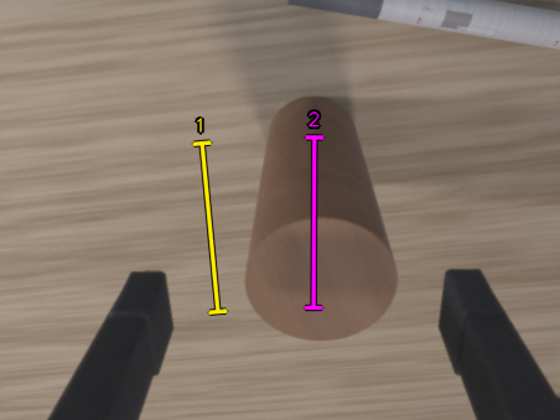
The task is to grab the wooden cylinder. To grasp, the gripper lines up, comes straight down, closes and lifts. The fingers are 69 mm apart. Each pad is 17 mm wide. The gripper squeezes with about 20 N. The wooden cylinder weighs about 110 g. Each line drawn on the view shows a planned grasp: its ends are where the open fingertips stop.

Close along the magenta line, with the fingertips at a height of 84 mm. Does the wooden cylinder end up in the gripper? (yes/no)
yes
